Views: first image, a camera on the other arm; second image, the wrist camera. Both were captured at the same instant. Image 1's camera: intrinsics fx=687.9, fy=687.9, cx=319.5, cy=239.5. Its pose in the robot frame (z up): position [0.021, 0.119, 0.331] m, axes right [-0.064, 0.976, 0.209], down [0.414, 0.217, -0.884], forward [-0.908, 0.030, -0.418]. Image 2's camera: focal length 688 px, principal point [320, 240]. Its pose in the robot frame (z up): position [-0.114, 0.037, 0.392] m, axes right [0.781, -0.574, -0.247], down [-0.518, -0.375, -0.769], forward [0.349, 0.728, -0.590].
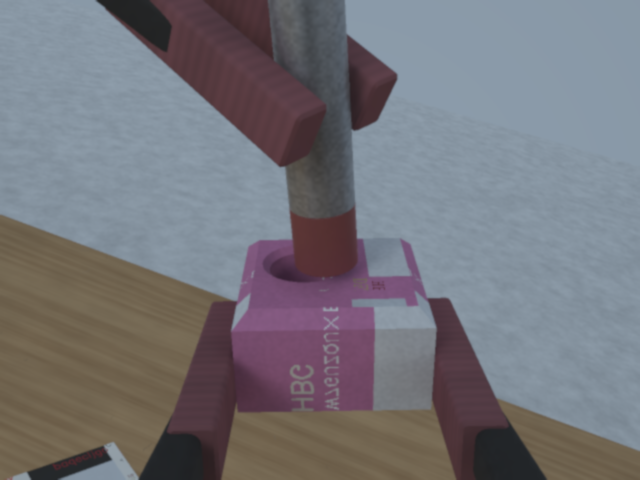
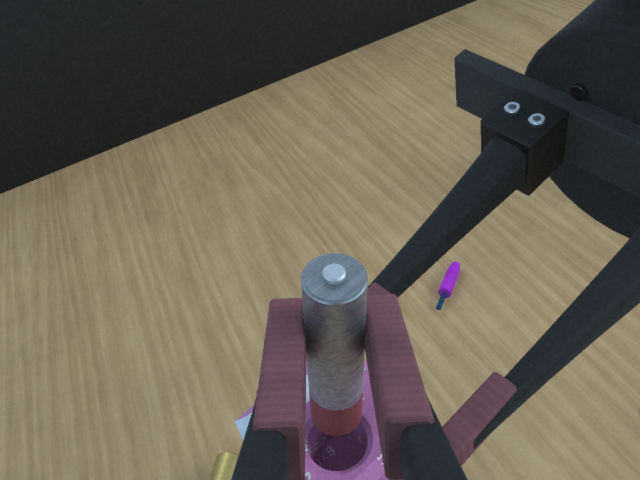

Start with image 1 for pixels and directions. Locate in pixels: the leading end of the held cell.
[326, 262]
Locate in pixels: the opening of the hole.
[305, 262]
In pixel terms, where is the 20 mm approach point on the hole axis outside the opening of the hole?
[302, 149]
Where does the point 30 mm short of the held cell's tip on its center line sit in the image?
[312, 83]
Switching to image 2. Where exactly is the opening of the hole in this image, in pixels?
[336, 439]
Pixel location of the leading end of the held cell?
[336, 412]
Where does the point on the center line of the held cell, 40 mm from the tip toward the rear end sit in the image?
[334, 292]
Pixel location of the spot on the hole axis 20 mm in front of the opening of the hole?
[326, 388]
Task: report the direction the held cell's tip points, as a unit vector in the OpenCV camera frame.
[0.03, 0.67, 0.74]
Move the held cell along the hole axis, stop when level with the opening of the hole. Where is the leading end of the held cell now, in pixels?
[337, 416]
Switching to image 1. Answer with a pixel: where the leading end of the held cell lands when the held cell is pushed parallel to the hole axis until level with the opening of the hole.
[326, 271]
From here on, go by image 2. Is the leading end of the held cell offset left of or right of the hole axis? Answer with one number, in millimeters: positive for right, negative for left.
1.0
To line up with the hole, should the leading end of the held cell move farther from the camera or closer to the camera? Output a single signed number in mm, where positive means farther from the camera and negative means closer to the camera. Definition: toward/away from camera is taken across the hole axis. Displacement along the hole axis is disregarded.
-4.8
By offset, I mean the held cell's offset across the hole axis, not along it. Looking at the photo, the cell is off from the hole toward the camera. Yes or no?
No
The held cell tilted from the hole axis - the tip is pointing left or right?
left
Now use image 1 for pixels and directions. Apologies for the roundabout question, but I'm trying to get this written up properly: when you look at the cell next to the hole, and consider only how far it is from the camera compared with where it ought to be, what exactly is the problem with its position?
It's too close to the camera
